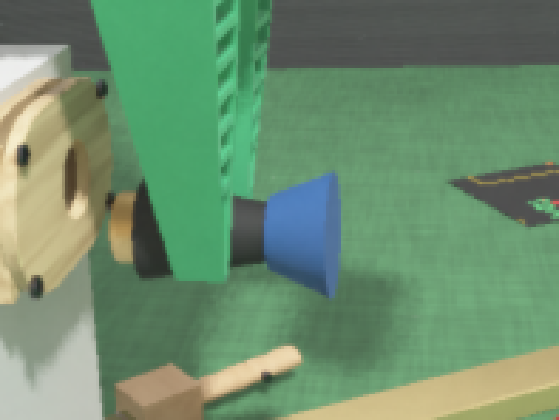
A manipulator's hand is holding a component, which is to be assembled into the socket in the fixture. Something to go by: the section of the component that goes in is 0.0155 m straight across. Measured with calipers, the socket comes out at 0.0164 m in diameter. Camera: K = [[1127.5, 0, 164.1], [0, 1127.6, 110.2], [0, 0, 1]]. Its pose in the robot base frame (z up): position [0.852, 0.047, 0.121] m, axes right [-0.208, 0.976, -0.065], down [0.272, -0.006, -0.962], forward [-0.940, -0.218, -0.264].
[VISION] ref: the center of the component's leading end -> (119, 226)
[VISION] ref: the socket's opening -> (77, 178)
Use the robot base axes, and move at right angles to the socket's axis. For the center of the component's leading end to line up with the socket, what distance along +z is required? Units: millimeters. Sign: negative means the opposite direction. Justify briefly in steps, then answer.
Move toward the bottom of the picture ≈ -9.9 mm, along [0.36, -0.02, -0.93]
Move to the far side ≈ -16.2 mm, along [-0.93, 0.05, -0.36]
z: -9.9 × -0.93 + -16.2 × -0.36 = 15.0 mm
Final answer: +15.0

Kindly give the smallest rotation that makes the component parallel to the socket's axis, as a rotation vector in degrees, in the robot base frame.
[0, 0, 0]

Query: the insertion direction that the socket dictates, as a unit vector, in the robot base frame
[-0.05, -1.00, 0.00]

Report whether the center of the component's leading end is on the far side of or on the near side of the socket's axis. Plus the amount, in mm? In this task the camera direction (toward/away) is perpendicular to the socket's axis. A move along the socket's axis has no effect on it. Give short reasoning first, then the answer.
Tip at (119, 226), socket at (77, 178)
Gap along the axis ≈ 4.5 mm
Pushed straight in, it lands at (100, 226)
Its miss has a component of 25.0 px to the far side
Scale that way ≈ 1.54 px/mm
Offset = 25.0 / 1.54 = 16.2 mm
Final answer: 16.2 mm to the far side

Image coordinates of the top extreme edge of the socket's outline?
(78, 139)

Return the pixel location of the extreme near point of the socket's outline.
(63, 177)

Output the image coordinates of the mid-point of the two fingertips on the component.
(213, 257)

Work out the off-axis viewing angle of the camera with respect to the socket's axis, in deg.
70
